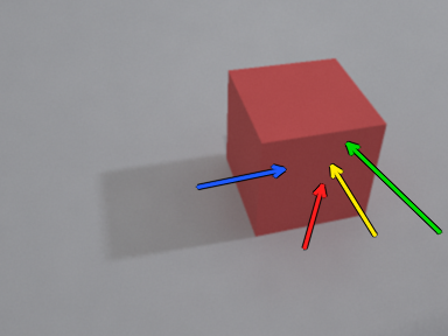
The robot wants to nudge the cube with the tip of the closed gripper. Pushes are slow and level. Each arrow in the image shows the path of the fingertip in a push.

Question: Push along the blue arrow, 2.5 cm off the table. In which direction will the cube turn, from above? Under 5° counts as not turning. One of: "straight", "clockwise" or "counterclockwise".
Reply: counterclockwise

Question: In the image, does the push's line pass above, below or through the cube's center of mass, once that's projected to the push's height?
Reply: Below it

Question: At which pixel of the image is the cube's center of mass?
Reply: [297, 143]

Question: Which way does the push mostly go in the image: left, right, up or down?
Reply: right
